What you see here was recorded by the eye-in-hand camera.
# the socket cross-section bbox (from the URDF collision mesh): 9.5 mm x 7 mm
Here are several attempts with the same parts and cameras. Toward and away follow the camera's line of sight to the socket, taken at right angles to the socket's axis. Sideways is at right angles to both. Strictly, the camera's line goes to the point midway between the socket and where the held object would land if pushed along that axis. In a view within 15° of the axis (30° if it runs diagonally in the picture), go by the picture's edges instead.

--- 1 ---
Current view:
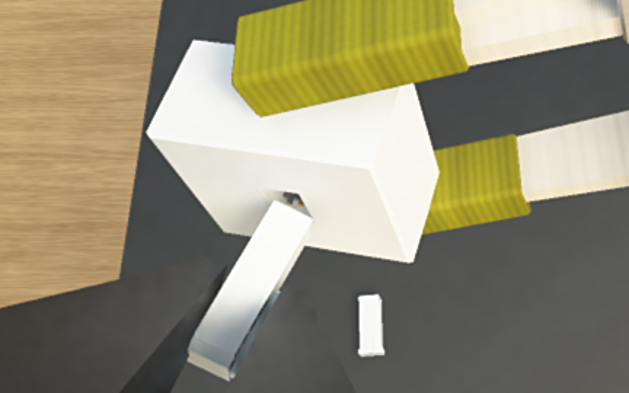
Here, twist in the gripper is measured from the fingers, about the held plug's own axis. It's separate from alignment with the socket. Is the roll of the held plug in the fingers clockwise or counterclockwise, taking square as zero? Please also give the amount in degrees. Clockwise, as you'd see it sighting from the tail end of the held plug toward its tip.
0 degrees

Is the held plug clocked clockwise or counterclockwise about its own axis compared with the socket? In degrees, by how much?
23 degrees clockwise
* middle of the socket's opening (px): (287, 205)

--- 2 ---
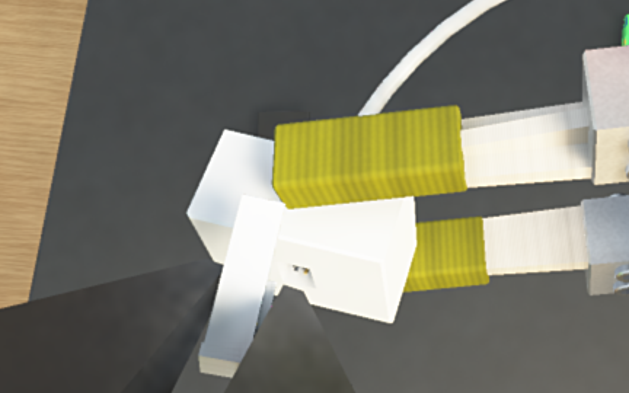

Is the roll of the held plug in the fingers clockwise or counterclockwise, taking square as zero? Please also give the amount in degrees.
0 degrees

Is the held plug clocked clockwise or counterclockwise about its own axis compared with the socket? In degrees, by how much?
14 degrees clockwise
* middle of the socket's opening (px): (296, 275)

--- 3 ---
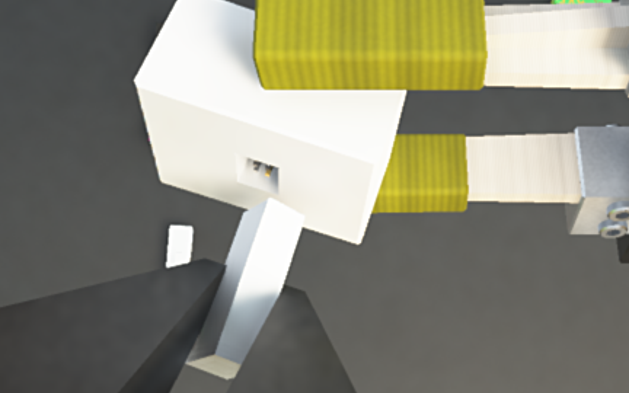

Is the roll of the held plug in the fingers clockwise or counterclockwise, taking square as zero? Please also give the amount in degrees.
25 degrees clockwise

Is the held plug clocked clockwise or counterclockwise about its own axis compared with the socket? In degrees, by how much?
29 degrees clockwise
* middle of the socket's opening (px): (257, 175)

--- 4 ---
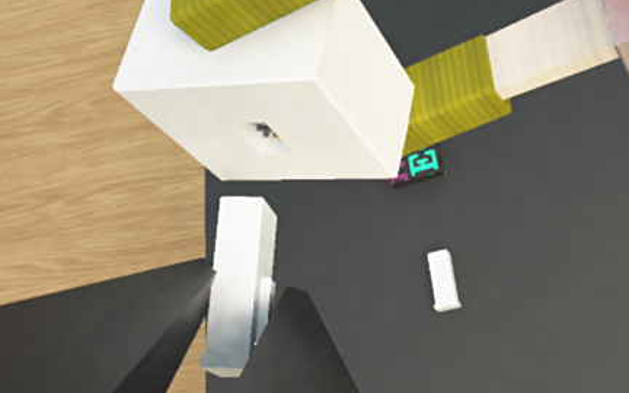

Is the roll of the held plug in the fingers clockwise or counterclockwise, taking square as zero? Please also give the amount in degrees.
14 degrees counterclockwise

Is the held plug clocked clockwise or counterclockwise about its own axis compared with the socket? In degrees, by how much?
18 degrees clockwise
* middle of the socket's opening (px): (261, 138)

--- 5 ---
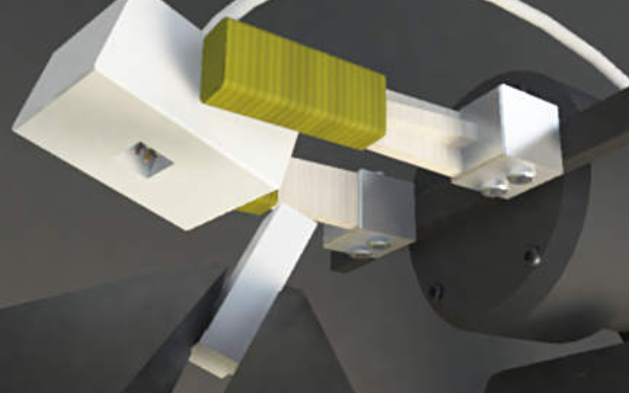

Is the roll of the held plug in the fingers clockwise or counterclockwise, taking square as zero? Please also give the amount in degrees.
16 degrees clockwise

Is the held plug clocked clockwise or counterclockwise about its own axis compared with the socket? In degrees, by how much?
16 degrees counterclockwise
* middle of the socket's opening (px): (143, 160)

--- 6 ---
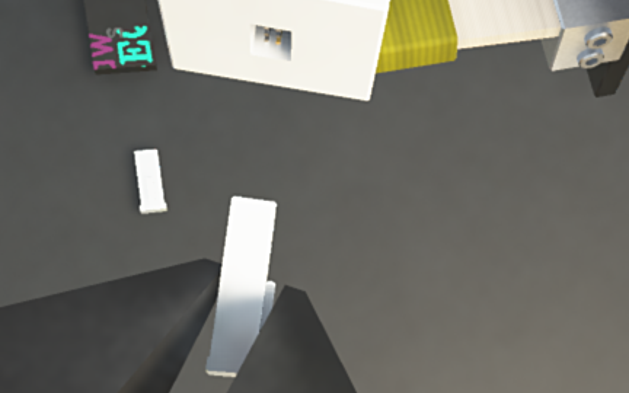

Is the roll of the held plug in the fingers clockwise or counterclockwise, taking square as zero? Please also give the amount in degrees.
2 degrees clockwise

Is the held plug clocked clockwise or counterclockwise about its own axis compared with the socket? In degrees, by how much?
3 degrees clockwise
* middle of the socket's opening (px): (270, 43)

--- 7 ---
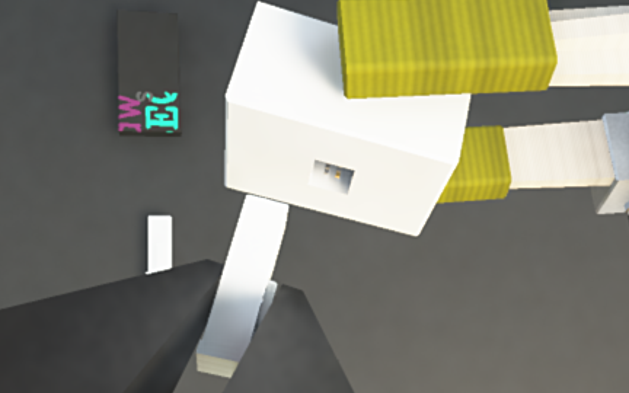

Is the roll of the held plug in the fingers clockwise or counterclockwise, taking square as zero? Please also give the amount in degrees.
0 degrees

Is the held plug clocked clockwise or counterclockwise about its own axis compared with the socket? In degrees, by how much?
0 degrees
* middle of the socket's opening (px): (331, 177)

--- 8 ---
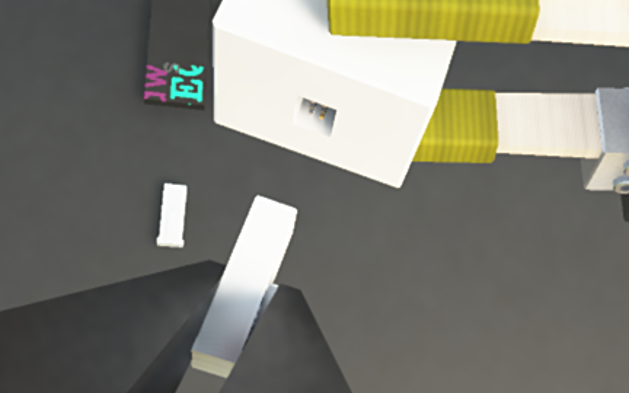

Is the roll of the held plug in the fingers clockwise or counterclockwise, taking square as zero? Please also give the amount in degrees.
0 degrees

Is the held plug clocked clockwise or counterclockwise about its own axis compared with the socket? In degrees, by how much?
0 degrees
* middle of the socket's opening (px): (314, 116)
